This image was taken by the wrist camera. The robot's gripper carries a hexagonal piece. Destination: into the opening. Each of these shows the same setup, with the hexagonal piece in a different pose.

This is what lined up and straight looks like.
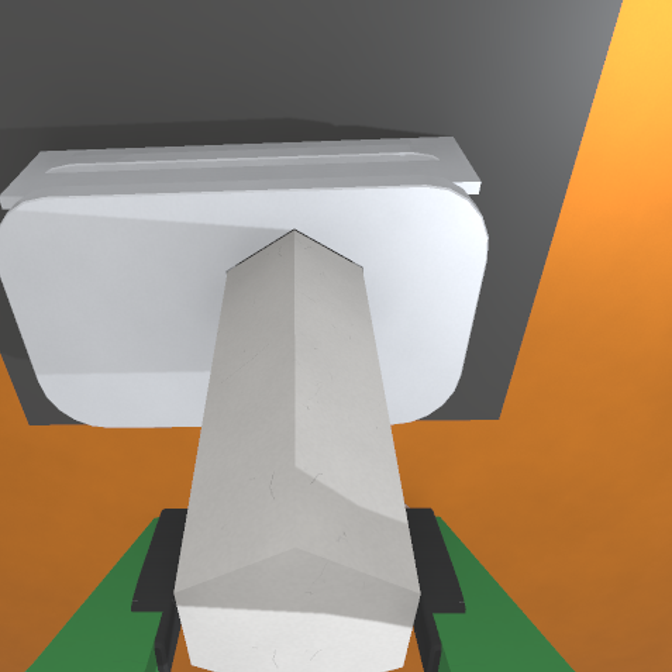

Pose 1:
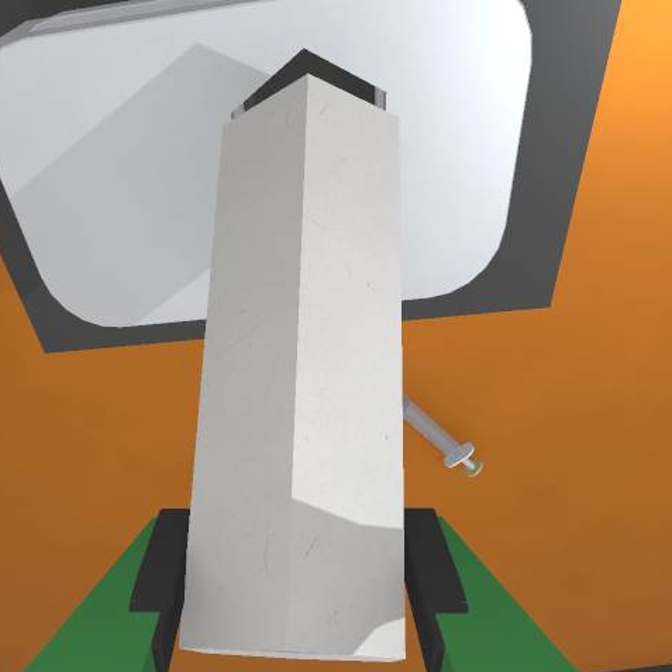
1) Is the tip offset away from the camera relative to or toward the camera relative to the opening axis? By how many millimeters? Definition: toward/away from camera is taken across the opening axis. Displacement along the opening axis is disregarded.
toward, 4 mm

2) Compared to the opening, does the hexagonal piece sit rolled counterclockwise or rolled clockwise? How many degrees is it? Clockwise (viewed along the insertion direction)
clockwise, 2.9 deg

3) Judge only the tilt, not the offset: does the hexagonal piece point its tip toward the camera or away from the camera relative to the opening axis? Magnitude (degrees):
toward, 27.2 deg

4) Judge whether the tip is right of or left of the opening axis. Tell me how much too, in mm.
0 mm

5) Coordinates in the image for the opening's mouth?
(310,152)

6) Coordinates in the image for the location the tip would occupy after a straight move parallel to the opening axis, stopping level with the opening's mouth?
(309,133)

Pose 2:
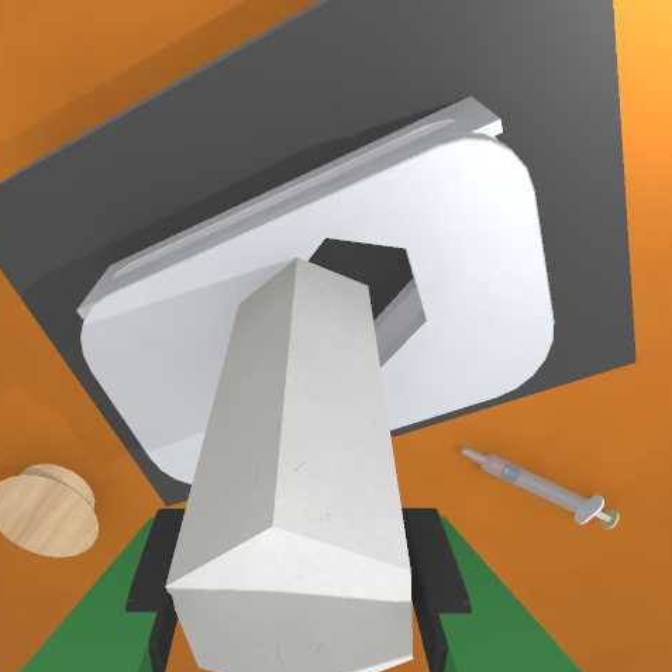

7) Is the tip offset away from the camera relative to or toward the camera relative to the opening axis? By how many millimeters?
away, 5 mm

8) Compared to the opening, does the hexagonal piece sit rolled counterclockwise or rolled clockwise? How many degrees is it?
clockwise, 14.2 deg

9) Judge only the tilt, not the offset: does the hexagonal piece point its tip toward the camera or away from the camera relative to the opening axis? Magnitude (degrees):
0.0 deg

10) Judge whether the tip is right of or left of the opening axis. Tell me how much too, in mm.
left, 13 mm

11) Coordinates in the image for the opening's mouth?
(351,310)

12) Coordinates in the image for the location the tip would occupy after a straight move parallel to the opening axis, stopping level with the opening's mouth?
(307,330)

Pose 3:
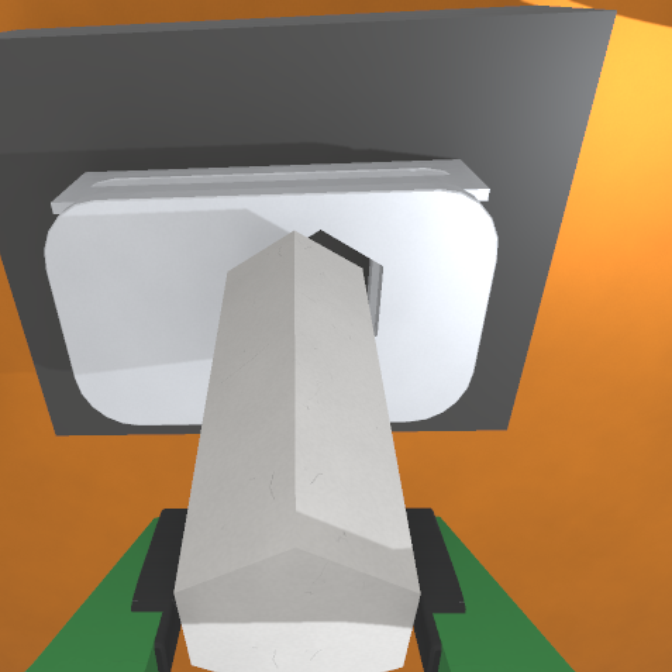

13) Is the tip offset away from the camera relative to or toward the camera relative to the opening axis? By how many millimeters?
toward, 5 mm

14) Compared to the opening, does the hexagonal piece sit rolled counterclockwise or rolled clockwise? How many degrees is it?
0.0 deg

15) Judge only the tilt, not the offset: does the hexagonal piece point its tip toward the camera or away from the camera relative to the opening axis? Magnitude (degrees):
toward, 5.5 deg

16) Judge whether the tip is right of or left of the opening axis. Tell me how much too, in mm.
left, 7 mm

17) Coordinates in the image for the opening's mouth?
(319,303)

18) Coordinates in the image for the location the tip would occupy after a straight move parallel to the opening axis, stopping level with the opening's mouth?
(294,287)

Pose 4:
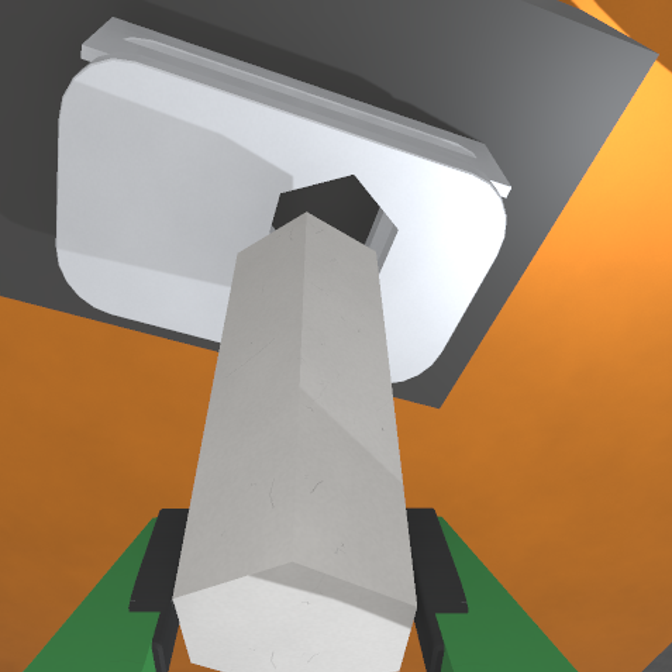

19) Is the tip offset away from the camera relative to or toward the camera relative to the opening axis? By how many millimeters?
toward, 1 mm

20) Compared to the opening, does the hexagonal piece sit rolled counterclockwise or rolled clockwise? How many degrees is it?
counterclockwise, 17.7 deg

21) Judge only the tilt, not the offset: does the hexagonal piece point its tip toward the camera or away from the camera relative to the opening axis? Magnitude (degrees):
toward, 2.0 deg

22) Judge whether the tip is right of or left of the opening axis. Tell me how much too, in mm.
left, 7 mm

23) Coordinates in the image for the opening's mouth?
(328,246)

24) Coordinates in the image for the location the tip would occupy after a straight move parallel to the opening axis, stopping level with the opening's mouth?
(305,244)

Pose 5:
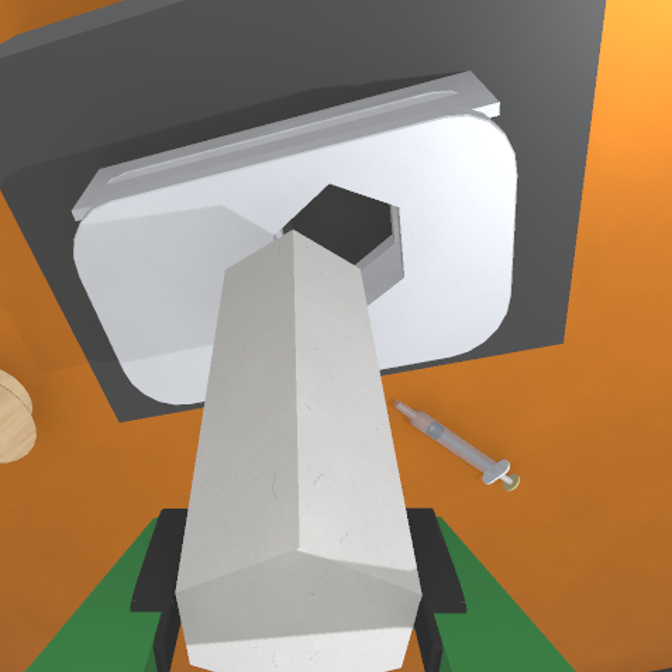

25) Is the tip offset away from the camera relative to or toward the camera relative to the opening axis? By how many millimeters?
away, 2 mm

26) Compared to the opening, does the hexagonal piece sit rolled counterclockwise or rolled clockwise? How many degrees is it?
clockwise, 12.4 deg

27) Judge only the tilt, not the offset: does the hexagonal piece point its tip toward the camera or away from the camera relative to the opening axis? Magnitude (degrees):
toward, 0.2 deg

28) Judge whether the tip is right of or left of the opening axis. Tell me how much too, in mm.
left, 15 mm

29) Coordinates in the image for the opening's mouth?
(340,257)

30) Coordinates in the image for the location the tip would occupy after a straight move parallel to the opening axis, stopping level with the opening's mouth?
(291,267)

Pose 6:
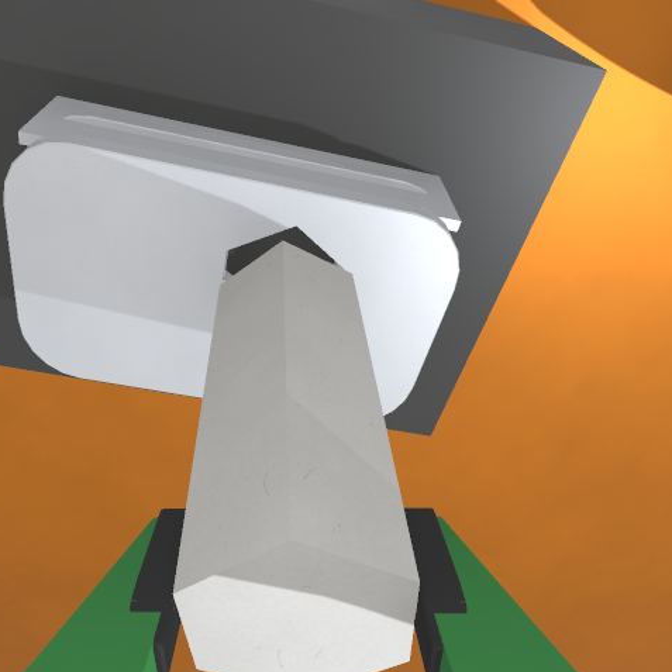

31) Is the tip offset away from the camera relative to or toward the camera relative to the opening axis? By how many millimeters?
toward, 2 mm

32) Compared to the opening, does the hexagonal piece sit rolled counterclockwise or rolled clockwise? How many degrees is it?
counterclockwise, 15.5 deg

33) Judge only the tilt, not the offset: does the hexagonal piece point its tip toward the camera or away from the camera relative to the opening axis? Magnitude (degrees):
away, 1.9 deg

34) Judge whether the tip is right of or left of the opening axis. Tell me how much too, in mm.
right, 2 mm

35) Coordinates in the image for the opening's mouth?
(281,296)

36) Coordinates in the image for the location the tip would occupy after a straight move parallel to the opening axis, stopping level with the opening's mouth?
(288,289)

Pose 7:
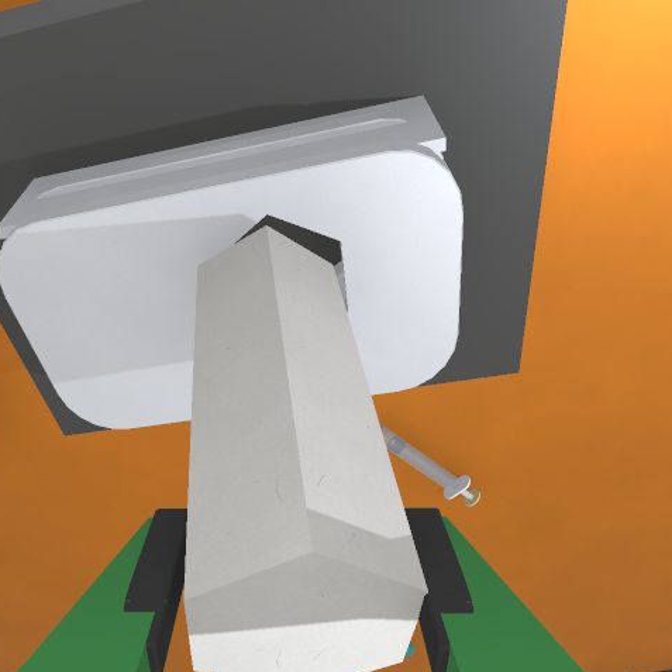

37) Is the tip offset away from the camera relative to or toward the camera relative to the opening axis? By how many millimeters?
toward, 1 mm

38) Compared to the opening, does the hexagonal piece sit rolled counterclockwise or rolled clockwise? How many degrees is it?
clockwise, 12.1 deg

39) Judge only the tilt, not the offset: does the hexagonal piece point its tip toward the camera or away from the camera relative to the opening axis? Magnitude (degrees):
away, 0.5 deg

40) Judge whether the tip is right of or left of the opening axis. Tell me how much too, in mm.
left, 4 mm

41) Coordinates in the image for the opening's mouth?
(281,288)

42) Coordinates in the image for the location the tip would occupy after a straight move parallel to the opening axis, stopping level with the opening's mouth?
(265,286)
